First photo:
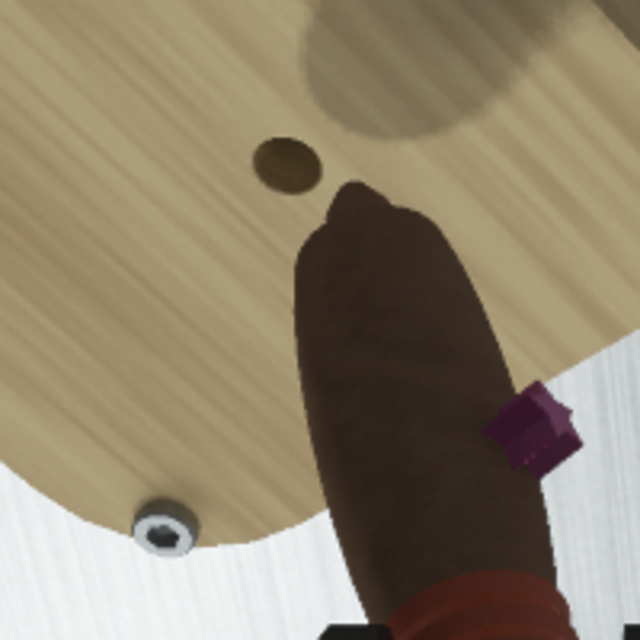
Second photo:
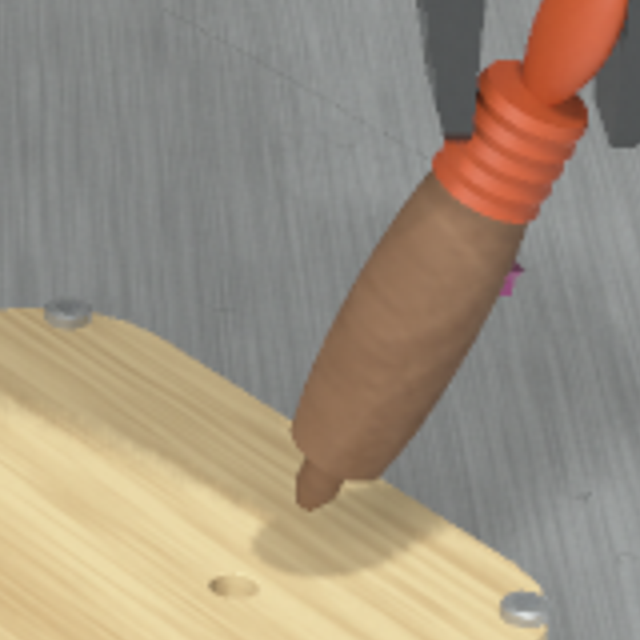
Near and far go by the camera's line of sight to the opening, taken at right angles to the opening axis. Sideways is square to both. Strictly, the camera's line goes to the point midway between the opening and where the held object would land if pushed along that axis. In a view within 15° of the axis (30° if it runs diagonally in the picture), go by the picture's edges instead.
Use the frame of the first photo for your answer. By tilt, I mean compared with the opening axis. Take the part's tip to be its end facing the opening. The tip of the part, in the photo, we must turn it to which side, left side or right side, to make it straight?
right

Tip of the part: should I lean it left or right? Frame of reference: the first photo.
Right.

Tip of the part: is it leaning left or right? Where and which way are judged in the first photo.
Left.

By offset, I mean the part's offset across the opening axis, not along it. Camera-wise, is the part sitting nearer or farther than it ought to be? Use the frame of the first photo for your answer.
nearer

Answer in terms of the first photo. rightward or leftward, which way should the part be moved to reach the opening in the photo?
leftward

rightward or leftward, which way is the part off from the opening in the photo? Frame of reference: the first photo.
rightward

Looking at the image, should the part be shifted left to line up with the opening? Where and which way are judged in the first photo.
Yes
